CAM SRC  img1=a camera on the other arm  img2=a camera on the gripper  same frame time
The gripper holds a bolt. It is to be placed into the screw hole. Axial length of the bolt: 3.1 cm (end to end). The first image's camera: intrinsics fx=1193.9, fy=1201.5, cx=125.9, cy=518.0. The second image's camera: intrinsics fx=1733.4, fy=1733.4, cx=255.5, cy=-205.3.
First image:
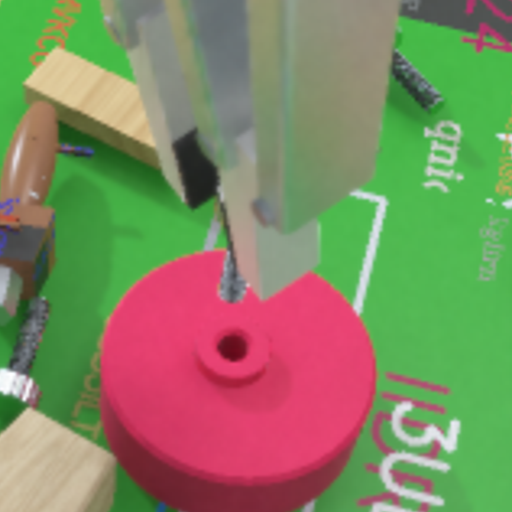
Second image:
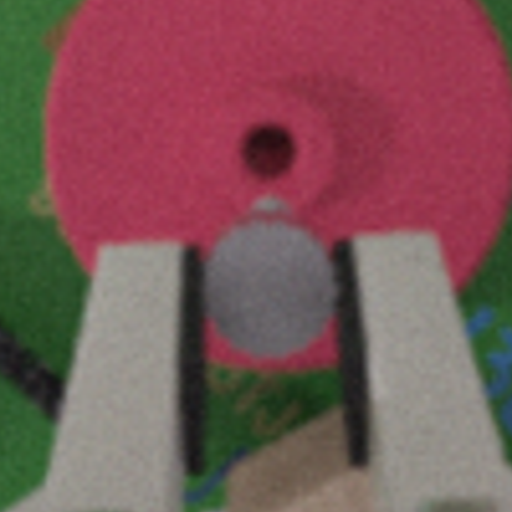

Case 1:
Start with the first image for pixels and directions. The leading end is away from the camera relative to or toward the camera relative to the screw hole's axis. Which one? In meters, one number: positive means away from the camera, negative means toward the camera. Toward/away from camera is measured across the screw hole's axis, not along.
-0.0019

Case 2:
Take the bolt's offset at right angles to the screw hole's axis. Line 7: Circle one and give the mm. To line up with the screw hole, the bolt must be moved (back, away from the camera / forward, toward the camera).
Back, away from the camera, 1.9 mm

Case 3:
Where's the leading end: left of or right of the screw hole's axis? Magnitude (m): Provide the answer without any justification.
left, 0.0027 m

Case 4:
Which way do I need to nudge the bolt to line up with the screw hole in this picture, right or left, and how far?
Right, 2.7 mm

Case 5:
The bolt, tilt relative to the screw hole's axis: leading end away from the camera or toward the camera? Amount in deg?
toward, 2°
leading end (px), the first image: (231, 293)
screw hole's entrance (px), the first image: (233, 345)
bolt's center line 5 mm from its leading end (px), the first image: (235, 278)
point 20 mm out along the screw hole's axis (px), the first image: (244, 293)
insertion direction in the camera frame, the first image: [-0.04, 0.43, 0.90]
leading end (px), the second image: (270, 221)
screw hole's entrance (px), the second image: (271, 153)
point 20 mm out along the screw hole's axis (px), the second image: (273, 190)
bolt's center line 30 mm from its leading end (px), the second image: (269, 286)
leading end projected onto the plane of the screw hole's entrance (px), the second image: (268, 178)
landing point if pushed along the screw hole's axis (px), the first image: (220, 349)
